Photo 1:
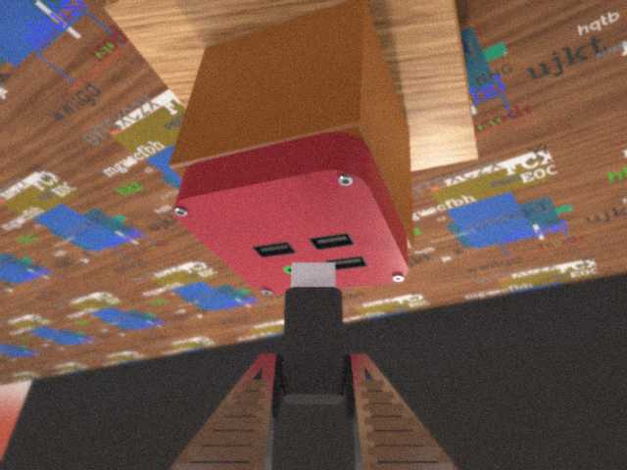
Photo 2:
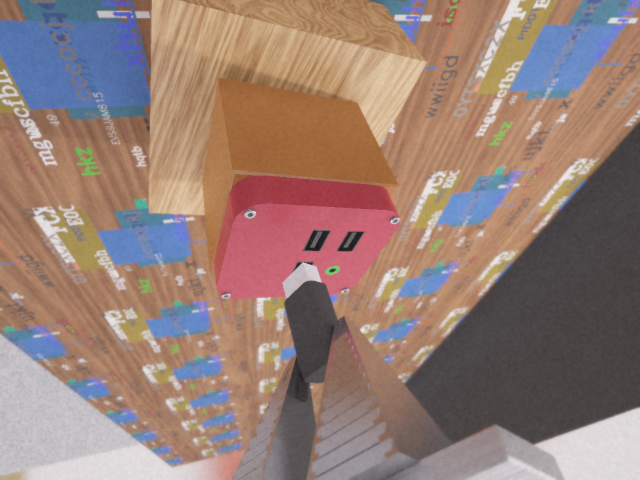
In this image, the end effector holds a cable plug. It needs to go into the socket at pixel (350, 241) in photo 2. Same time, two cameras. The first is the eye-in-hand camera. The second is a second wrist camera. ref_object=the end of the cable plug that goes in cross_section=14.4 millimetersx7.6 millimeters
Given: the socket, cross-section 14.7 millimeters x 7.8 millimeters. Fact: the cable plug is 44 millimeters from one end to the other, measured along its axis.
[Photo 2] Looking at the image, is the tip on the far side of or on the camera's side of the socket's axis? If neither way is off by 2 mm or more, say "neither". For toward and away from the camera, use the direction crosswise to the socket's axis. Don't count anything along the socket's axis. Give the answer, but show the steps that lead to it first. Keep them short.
Photo 2: tip at (299, 274), socket at (350, 241)
Photo 1: tip at (313, 267), socket at (346, 263)
Let g be the gap along the axis, d the offset away from photo 2's camera, and s the offset to the right in photo 2
s ≈ -26.1 mm
In photo 2 it looks 5.8 mm out along the axis: 0.84 g + 0.55 d + 0.05 s = 5.8
In photo 1 it looks -11.2 mm across the axis (right is positive): -0.65 d + 0.76 s = -11.2
Solving: g = 17.2 mm, d = -13.3 mm
So: camera's side

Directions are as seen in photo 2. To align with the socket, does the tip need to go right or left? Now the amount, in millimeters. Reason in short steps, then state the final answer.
Tip at (299, 274), socket at (350, 241)
Gap along the axis ≈ 17.2 mm
Pushed straight in, it lands at (291, 242)
Its miss has a component of 56.6 px left
Scale that way ≈ 2.17 px/mm
Offset = 56.6 / 2.17 = 26.1 mm
So: 26.1 mm right

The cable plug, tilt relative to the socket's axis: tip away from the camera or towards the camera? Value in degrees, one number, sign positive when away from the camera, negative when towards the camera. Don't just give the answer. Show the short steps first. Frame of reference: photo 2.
Tip at (299, 274)
30 mm back along its center line: (317, 337)
If it were straight, that would be at (315, 340)
The difference has a component of 2.3 px towards the camera
At about 1.02 px/mm, that's 2.3 / 1.02 = 2.3 mm
Its rear end leans asin(2.3 / 30) = 4° that way, so its tip points away from the camera
So: 4

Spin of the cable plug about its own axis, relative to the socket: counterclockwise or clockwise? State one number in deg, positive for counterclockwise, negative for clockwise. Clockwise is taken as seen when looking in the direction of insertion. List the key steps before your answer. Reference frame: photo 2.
Across its tip, its midline runs from (289, 284) to (309, 264)
Matched to the socket, that would run from (294, 284) to (303, 263)
So it's rolled about 22° clockwise
So: -22
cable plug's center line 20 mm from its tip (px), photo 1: (313, 322)
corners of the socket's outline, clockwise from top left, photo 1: (326, 261), (361, 256), (367, 265), (333, 269)
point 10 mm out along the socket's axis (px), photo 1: (345, 285)
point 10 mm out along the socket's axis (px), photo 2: (356, 258)
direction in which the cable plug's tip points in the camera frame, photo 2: [-0.26, -0.73, 0.63]
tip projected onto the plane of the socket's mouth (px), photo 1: (317, 225)

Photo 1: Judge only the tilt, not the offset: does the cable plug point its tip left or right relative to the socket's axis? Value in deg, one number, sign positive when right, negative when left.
-4
